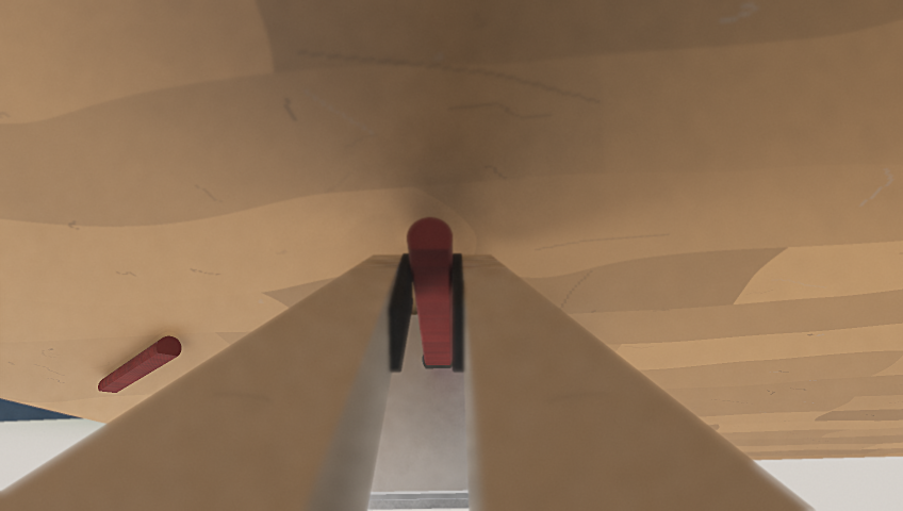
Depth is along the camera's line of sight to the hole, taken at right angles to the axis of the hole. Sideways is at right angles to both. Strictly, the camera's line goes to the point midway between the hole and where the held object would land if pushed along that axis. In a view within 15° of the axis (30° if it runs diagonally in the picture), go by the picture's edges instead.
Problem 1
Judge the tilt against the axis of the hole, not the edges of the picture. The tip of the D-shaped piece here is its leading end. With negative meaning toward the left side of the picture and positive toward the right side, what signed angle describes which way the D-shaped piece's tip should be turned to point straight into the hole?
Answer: +5°
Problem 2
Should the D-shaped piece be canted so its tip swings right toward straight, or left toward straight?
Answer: Right
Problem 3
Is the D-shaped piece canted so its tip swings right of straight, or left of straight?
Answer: Left
